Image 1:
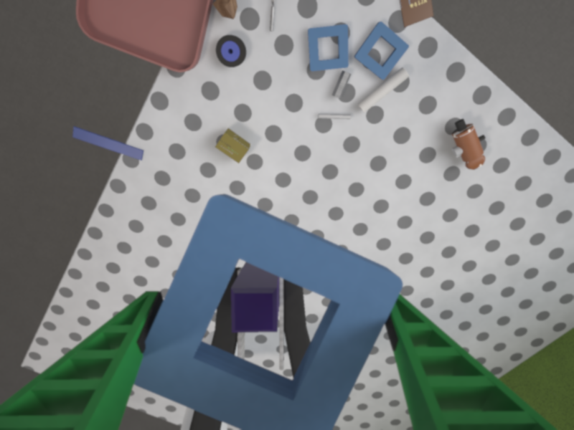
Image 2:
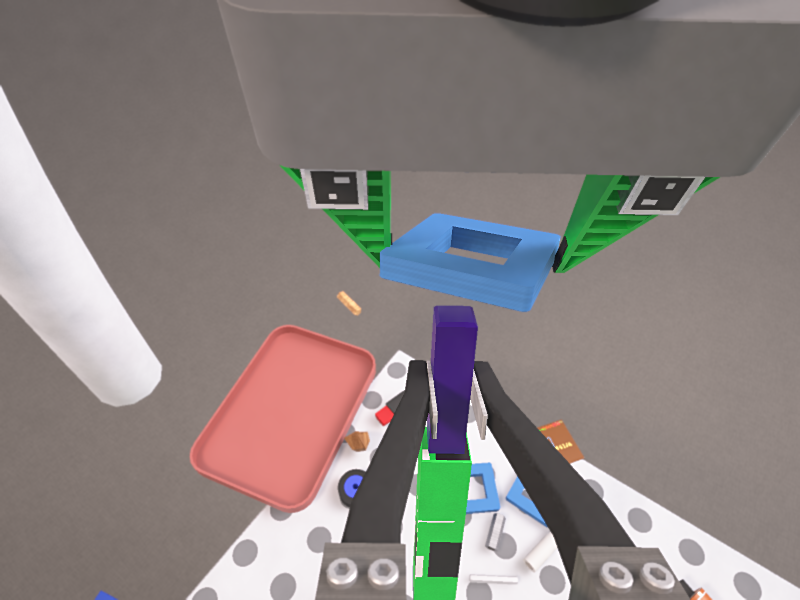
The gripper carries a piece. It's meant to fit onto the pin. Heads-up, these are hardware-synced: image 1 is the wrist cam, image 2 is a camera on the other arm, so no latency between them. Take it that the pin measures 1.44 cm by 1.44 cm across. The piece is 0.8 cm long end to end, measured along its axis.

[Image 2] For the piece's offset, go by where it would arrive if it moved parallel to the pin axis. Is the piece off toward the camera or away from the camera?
away from the camera
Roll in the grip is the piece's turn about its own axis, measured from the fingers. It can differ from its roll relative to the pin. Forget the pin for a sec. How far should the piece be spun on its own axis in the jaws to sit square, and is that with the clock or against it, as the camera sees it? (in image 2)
25 degrees against the clock
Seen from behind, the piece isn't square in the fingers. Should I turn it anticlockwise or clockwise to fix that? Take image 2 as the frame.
anticlockwise
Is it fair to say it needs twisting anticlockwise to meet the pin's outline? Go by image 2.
Yes
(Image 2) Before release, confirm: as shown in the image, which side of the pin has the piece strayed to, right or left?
Right
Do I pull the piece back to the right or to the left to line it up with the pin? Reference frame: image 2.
left
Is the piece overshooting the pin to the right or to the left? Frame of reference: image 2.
right
